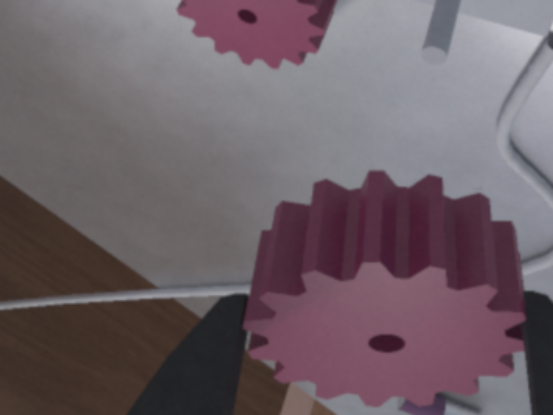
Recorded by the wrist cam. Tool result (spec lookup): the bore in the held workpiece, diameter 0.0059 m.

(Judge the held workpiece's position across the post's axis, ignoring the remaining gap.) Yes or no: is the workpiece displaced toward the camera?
No
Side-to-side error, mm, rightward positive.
1.2 mm
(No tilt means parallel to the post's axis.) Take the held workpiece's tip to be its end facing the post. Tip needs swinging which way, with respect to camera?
Toward the camera.
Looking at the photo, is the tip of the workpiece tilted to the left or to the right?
To the left.
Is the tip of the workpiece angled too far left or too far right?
Too far left
